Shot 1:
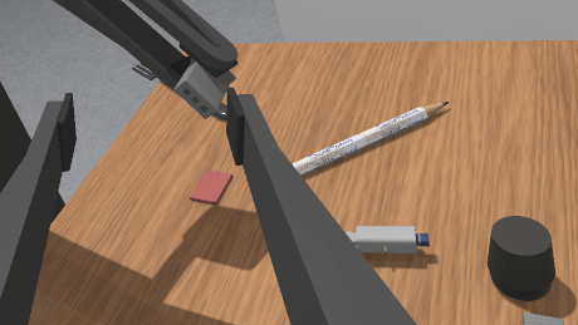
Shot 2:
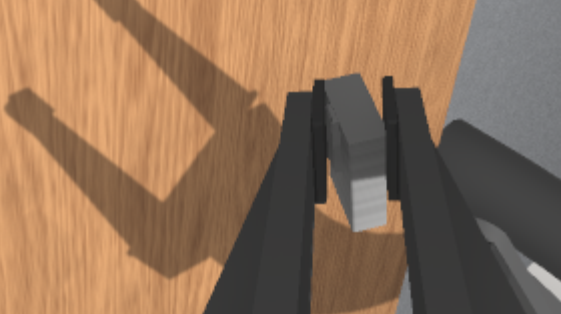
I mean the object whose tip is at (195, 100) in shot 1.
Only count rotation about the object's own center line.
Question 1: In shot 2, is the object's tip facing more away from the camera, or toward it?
Away

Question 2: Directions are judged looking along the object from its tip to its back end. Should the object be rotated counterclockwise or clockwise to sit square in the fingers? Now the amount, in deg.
16 degrees counterclockwise
